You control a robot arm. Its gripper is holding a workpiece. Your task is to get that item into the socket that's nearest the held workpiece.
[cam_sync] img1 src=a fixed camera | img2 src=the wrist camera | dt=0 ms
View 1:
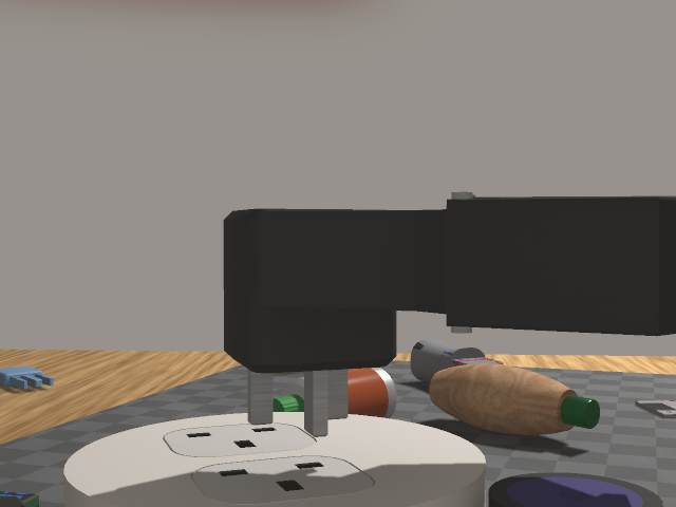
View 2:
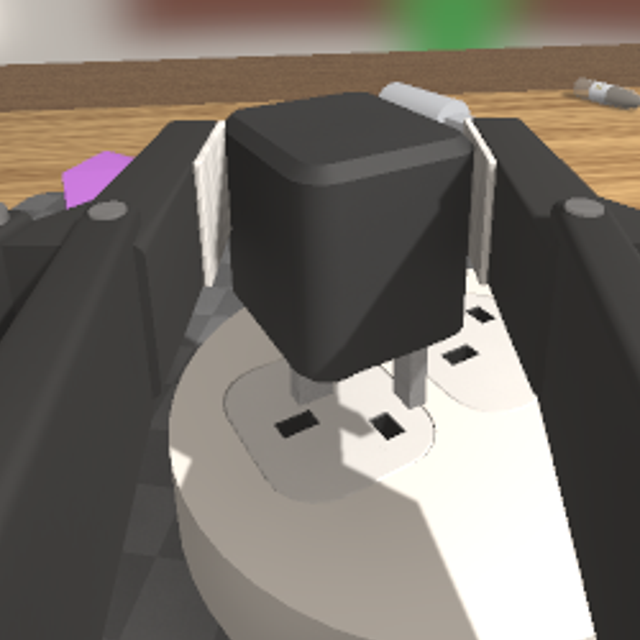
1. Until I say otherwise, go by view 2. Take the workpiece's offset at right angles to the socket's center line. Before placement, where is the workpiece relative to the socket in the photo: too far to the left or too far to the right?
It's too far to the right.
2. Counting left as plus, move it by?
4.0 mm
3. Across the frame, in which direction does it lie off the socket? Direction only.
right
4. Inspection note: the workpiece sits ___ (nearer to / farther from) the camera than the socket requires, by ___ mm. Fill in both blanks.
Nearer to, 6.4 mm
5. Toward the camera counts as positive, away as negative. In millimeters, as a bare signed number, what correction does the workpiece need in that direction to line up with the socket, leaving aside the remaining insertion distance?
-6.4
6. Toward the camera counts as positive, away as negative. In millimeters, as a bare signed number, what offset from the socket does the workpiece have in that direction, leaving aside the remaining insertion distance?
6.4
